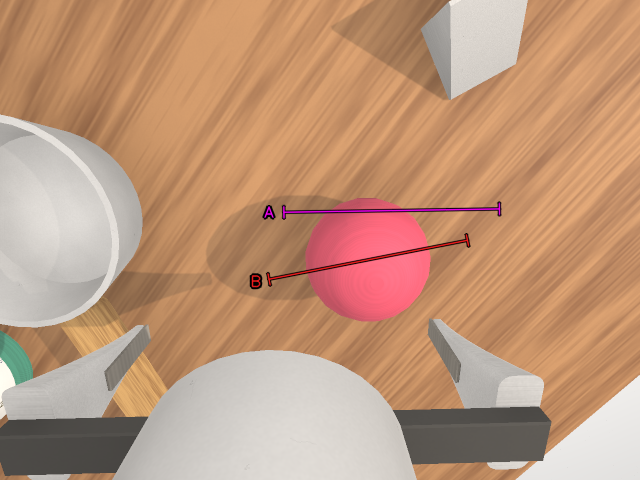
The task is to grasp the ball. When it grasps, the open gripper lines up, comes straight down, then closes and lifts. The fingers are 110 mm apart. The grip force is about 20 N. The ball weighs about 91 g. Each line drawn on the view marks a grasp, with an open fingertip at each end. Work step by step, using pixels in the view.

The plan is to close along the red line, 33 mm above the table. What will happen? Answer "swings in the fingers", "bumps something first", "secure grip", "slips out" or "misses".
Open fingertips: [269, 279] and [467, 240]
Way in: clear.
The fingers overlap it by 34 mm from their tips.
Width at the pads: 66 mm
Once gripped, the pads press on it head-on.
Weight: about 91 g
Center of mass: [366, 259], 1 mm horizontally from the middle of where it's gripped
The pads can hold that.
Answer: secure grip
